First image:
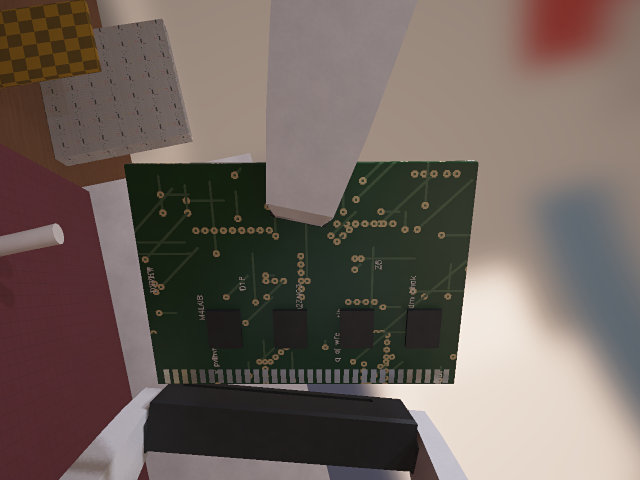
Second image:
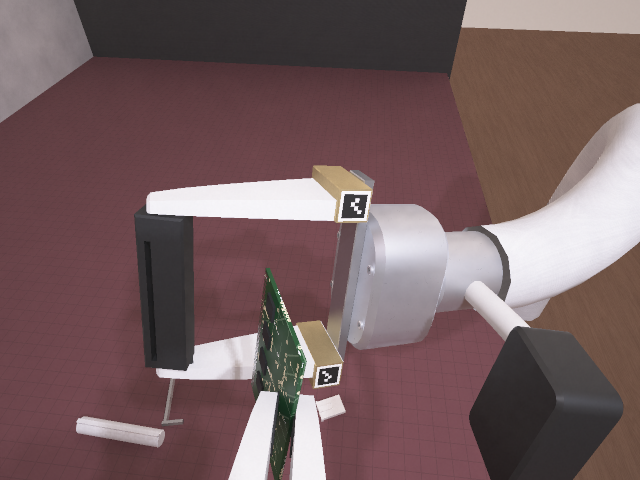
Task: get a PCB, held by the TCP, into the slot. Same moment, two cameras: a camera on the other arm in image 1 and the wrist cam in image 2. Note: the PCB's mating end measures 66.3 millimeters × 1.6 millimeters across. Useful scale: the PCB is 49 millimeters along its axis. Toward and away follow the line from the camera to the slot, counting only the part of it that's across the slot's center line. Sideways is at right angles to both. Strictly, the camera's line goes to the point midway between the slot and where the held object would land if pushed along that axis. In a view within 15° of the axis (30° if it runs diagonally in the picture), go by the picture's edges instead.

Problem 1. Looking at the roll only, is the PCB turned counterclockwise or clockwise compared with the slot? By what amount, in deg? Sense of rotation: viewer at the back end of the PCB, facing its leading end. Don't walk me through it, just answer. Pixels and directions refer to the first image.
clockwise, 2 degrees
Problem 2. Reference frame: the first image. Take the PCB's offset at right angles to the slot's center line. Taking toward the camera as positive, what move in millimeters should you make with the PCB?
-54.5 mm
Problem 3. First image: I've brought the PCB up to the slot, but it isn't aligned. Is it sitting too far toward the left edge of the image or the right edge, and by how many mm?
The right edge, 7.2 mm
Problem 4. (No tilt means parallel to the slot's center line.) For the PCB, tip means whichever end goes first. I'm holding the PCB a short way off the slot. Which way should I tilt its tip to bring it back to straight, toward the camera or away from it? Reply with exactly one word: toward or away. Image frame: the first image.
toward
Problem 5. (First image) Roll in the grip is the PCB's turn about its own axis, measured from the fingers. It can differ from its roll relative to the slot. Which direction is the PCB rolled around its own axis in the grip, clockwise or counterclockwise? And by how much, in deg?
clockwise, 3 degrees
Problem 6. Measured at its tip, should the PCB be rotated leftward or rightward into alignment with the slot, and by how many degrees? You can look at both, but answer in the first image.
Leftward, 7°
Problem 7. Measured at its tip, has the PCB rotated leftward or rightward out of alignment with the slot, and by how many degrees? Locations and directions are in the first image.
Rightward, 7°
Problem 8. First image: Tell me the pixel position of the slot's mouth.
(278, 392)
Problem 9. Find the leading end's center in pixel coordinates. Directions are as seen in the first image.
(305, 382)
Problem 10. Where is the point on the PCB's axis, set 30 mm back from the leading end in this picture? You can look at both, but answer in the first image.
(302, 258)
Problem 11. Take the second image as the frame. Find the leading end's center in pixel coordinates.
(259, 330)
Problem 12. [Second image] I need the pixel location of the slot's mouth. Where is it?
(151, 305)
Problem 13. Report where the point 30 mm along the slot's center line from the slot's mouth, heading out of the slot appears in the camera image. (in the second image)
(123, 345)
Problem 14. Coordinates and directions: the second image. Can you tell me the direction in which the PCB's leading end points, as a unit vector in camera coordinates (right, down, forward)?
[-0.32, -0.52, 0.79]
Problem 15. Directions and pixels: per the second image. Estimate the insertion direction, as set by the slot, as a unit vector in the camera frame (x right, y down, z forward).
[0.01, -0.40, 0.91]
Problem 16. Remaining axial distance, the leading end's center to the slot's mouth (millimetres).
21.1 mm
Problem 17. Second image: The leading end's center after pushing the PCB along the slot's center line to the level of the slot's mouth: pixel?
(265, 304)
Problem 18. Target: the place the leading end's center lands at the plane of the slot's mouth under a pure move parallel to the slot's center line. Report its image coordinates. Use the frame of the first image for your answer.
(296, 477)
